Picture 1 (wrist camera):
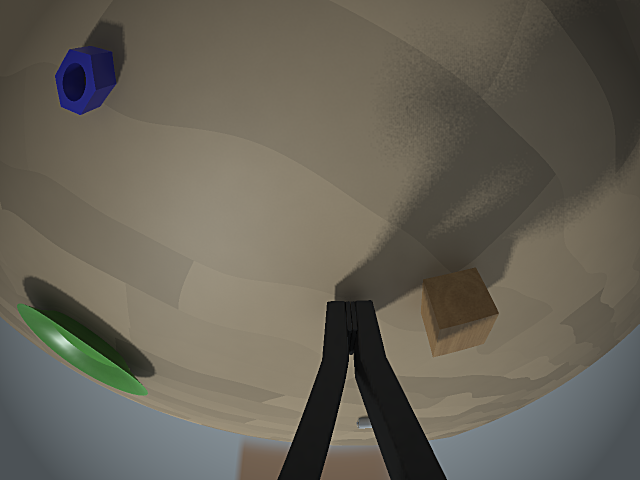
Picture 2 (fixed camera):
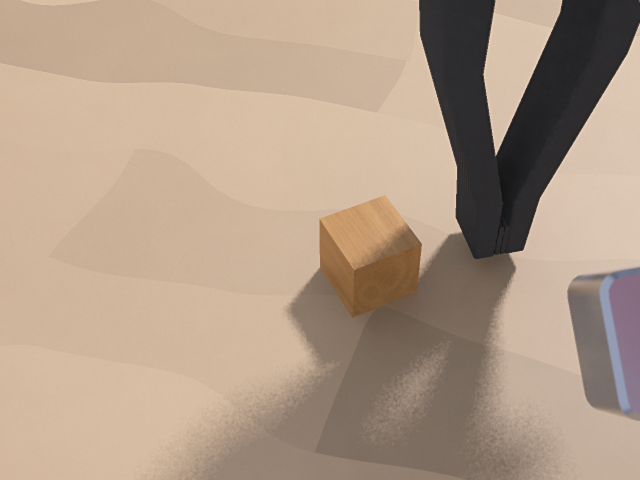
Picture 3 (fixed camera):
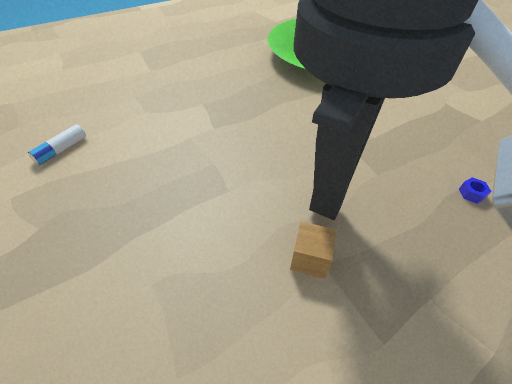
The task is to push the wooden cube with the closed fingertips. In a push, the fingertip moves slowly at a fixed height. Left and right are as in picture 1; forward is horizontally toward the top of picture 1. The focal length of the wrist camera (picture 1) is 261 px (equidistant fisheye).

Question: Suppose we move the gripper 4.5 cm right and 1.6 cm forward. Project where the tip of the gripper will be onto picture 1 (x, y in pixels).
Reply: (453, 289)

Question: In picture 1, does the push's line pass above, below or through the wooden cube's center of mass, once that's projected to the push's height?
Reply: Above it

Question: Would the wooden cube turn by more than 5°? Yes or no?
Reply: Yes
